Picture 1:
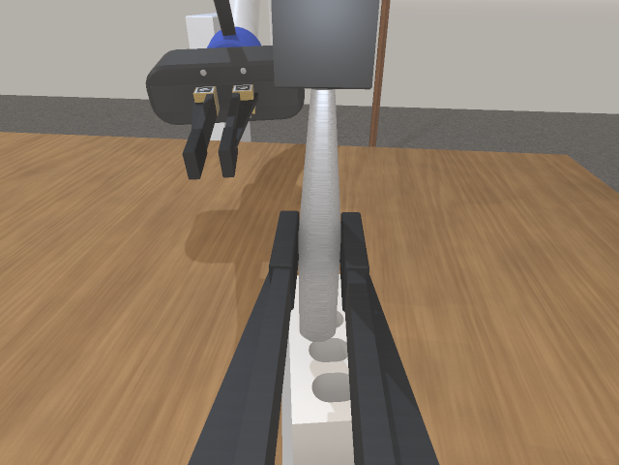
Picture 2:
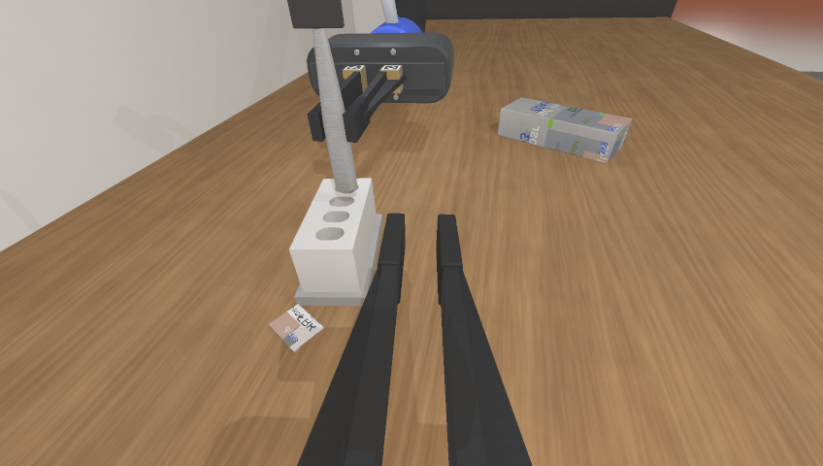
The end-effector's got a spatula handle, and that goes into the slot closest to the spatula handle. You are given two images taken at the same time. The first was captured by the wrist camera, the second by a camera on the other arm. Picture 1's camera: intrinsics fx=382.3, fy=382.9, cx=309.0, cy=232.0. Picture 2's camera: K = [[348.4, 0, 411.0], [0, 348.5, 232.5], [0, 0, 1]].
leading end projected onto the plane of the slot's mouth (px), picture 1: (317, 350)
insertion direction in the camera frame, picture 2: [0.04, 0.78, 0.62]
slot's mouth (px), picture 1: (329, 349)
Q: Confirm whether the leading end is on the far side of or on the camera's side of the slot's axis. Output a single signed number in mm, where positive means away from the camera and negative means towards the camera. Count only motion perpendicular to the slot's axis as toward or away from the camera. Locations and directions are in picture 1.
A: -1
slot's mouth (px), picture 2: (341, 201)
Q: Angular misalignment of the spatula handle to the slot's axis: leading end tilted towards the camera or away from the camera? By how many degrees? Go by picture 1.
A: 0°
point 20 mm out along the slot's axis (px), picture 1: (330, 318)
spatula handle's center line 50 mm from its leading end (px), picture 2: (336, 127)
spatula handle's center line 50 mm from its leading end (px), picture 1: (319, 245)
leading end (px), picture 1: (317, 336)
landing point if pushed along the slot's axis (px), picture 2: (349, 201)
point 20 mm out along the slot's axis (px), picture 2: (337, 178)
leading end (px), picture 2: (347, 191)
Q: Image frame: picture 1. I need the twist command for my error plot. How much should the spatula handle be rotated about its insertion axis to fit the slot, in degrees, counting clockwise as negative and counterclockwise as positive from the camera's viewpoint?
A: 6°
